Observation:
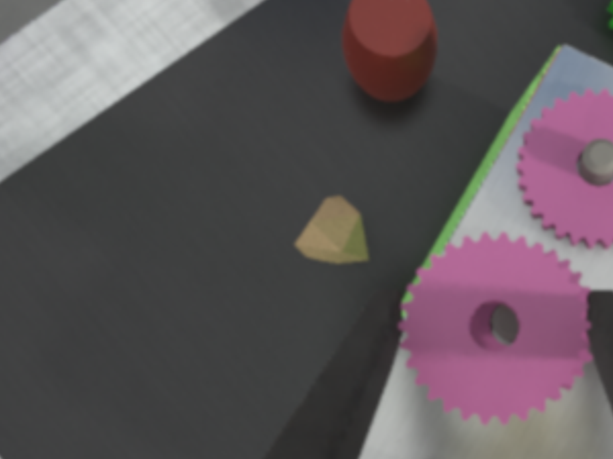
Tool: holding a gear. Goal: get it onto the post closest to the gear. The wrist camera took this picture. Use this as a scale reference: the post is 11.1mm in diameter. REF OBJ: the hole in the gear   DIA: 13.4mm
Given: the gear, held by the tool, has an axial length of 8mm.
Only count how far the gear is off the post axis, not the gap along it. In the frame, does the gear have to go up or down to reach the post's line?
It has to go up in the frame.
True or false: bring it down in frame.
False
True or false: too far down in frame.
True
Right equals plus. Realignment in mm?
5 mm
